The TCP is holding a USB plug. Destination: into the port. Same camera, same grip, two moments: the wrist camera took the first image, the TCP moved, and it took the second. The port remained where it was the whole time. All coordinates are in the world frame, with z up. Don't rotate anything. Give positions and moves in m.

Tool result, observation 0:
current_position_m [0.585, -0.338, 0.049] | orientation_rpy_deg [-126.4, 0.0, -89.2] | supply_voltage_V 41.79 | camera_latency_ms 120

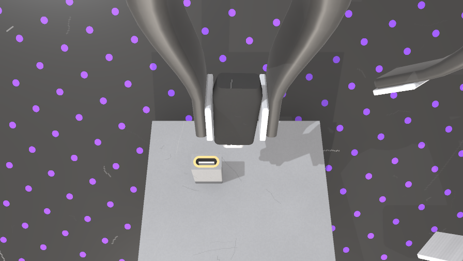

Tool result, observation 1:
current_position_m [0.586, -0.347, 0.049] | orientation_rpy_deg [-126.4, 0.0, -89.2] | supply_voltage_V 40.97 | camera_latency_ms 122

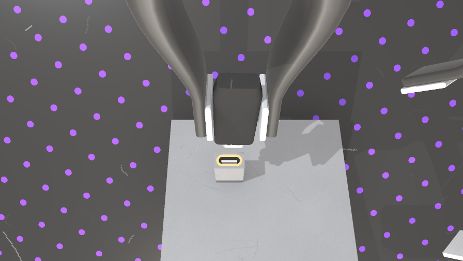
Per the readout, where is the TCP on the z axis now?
0.049 m
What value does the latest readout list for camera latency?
122 ms
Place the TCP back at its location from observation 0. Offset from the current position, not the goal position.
[-0.001, 0.009, 0.000]
